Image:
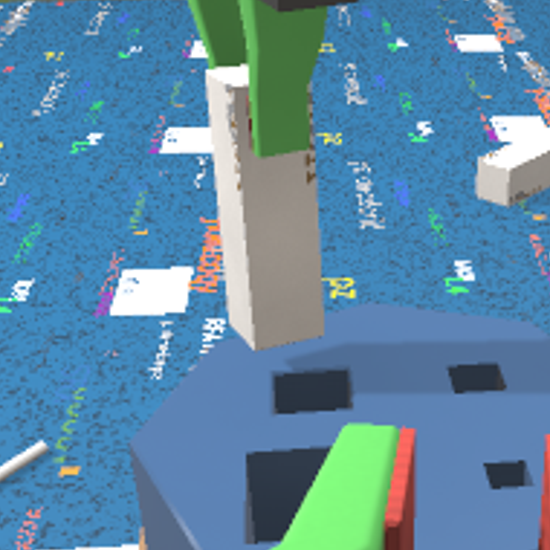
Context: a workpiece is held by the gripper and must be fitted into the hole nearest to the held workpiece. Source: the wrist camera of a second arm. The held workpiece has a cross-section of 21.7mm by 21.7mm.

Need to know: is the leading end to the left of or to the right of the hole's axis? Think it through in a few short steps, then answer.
Leading end at [276, 330], hole at [312, 389]
Gap along the axis ≈ 12.6 mm
Pushed straight in, it lands at [279, 366]
Its miss has a component of 30.9 px left
Scale that way ≈ 3.39 px/mm
Offset = 30.9 / 3.39 = 9.1 mm
Final answer: Left
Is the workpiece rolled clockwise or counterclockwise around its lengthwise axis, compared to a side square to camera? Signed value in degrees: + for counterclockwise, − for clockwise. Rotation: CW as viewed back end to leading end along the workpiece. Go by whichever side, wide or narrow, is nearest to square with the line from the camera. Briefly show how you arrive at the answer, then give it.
Across its leading end, its midline runs from [243, 337] to [308, 323]
Square to the camera, that would run from [241, 332] to [311, 327]
So it's rolled about 20° counterclockwise
Final answer: +20
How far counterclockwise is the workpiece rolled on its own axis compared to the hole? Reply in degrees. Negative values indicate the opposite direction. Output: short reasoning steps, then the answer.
Across its leading end, its midline runs from [243, 337] to [308, 323]
Matched to the hole, that would run from [241, 332] to [311, 328]
So it's rolled about 21° counterclockwise
Final answer: +21
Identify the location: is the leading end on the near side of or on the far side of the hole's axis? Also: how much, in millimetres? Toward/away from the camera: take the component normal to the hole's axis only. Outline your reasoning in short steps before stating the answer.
Leading end at [276, 330], hole at [312, 389]
Gap along the axis ≈ 12.6 mm
Pushed straight in, it lands at [279, 366]
Its miss has a component of 25.0 px to the far side
Scale that way ≈ 1.74 px/mm
Offset = 25.0 / 1.74 = 14.4 mm
Final answer: Far side, 14.4 mm
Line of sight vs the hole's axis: 58°
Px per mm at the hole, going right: 3.4
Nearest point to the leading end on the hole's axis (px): [309, 352]
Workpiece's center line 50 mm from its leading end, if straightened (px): [264, 170]
